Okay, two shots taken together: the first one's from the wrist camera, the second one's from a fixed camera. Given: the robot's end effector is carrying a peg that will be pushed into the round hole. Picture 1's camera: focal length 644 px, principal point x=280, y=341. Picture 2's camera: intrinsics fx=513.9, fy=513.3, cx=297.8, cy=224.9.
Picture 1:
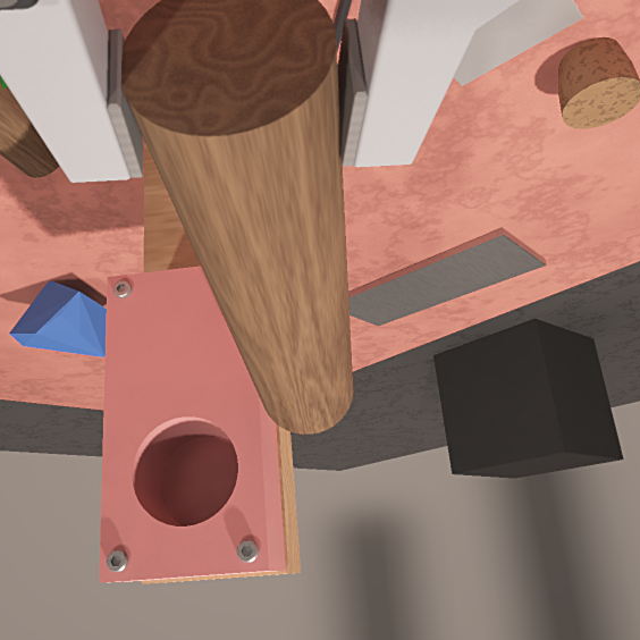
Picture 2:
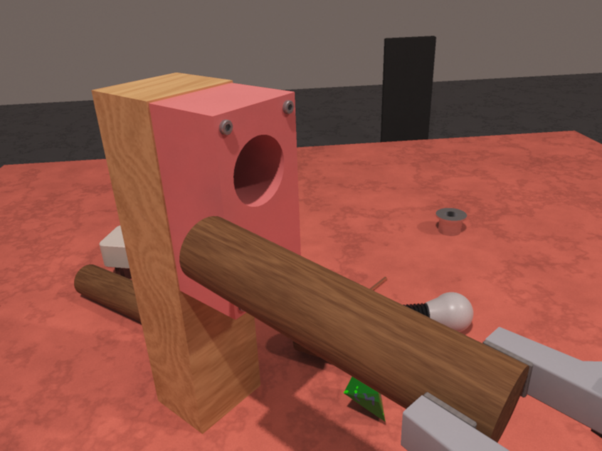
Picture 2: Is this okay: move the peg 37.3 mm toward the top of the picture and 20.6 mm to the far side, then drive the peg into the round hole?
No. Swing the peg's rear end 4.2° toward the top of the picture and 2.3° to the near side, pivoting on its tip. Then make that move, and slide it straight in.
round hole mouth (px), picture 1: x=184, y=470
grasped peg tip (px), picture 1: x=306, y=389
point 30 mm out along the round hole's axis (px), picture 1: x=153, y=452
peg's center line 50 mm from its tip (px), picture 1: x=288, y=312
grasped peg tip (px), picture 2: x=206, y=247
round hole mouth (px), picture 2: x=260, y=171
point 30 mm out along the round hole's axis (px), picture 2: x=314, y=186
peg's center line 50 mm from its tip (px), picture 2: x=304, y=300
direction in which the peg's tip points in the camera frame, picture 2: [-0.77, -0.34, 0.55]
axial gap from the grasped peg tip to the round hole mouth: 4.9 mm
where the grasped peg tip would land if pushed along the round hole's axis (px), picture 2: x=198, y=244
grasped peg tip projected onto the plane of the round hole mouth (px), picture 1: x=308, y=393
